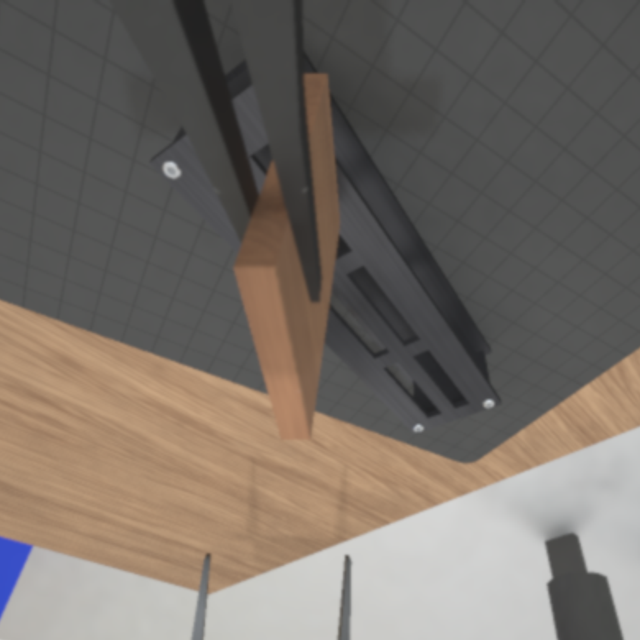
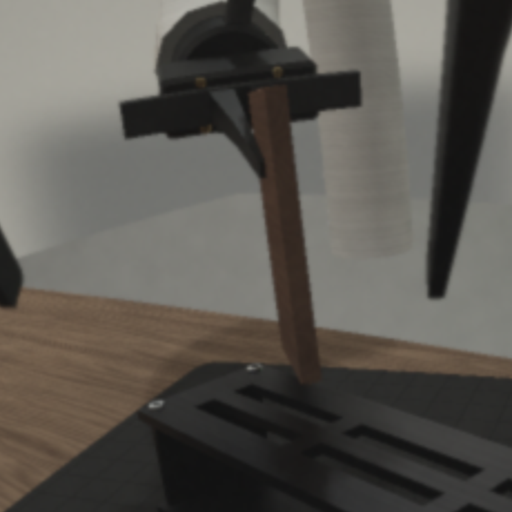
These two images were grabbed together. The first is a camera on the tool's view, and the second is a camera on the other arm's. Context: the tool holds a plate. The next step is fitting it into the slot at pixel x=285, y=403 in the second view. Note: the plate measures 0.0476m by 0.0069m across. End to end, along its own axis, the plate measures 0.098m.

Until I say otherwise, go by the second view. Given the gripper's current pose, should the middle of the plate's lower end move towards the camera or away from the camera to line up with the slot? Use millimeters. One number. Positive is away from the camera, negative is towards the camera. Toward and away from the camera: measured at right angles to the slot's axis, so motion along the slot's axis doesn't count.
-22.4
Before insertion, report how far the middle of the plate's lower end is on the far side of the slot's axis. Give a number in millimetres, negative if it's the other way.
22.4
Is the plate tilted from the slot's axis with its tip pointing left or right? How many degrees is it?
1 degree right
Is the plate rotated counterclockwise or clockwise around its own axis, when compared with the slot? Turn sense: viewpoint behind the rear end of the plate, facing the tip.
clockwise
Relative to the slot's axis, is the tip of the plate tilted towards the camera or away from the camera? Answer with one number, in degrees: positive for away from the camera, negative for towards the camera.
-2
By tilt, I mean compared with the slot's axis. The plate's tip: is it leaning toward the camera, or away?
toward
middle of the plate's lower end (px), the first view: (323, 156)
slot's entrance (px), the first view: (305, 207)
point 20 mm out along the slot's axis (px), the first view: (299, 238)
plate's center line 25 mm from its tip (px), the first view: (316, 192)
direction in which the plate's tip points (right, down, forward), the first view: [0.01, -0.75, 0.67]
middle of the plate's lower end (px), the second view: (300, 363)
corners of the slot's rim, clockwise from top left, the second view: (232, 391), (252, 383), (344, 417), (323, 426)
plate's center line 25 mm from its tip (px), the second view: (291, 296)
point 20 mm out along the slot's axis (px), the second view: (278, 348)
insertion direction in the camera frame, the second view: [0.08, 0.90, 0.44]
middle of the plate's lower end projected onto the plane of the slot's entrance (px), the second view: (302, 378)
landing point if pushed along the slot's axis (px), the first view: (325, 148)
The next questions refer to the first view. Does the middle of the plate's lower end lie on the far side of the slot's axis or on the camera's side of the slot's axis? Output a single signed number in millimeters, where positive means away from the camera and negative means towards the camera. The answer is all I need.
-23.2
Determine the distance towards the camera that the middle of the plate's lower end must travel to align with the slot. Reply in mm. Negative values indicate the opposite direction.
-23.2
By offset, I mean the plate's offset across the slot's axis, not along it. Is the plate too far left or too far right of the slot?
right
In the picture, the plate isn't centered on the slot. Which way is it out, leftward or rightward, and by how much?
Rightward, 3.5 mm
